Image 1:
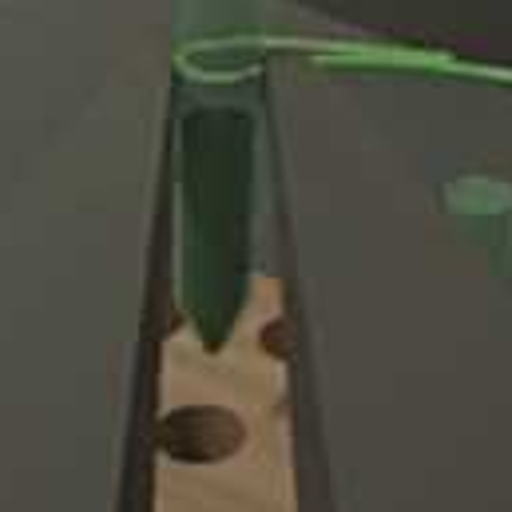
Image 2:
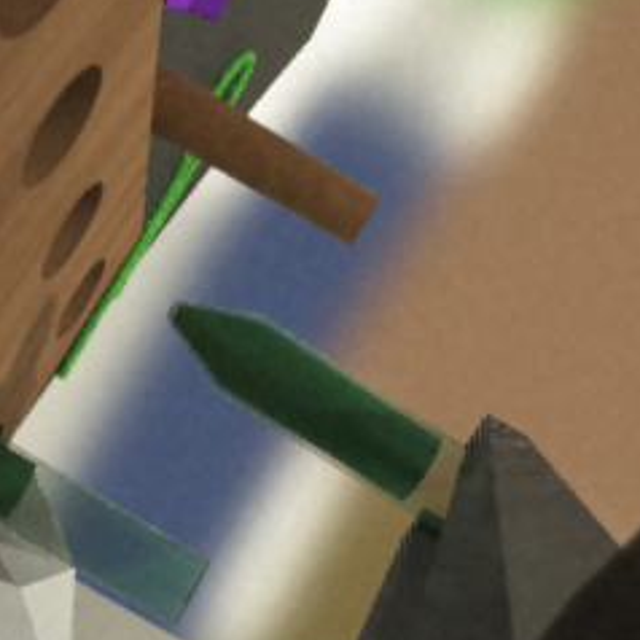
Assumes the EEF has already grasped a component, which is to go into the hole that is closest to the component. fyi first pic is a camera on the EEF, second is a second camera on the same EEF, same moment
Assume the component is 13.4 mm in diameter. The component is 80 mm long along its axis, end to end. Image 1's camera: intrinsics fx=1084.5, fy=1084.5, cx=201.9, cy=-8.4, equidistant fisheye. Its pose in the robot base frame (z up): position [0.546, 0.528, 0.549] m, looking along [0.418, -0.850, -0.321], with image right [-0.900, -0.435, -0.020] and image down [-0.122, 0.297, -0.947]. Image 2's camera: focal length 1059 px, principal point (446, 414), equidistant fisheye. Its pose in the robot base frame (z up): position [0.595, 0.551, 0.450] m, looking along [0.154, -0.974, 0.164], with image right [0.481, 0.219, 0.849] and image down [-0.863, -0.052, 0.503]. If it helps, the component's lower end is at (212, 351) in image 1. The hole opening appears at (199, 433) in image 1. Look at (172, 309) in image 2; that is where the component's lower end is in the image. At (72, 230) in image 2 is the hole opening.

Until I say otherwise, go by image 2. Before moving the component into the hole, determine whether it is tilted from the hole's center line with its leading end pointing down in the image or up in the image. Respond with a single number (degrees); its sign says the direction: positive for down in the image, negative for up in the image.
-2
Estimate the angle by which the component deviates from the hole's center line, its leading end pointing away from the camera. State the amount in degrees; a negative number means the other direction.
1
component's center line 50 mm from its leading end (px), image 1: (219, 93)
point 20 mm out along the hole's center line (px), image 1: (197, 349)
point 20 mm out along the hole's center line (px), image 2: (183, 297)
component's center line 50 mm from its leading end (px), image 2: (448, 487)
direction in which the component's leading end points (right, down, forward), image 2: [-0.83, -0.54, -0.15]
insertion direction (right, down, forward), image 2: [-0.85, -0.50, -0.16]
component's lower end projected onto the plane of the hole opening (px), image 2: (65, 245)
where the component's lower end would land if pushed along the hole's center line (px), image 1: (214, 432)
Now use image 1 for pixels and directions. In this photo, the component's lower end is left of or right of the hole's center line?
right
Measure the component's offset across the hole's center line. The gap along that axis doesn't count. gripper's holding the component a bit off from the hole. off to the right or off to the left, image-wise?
to the right
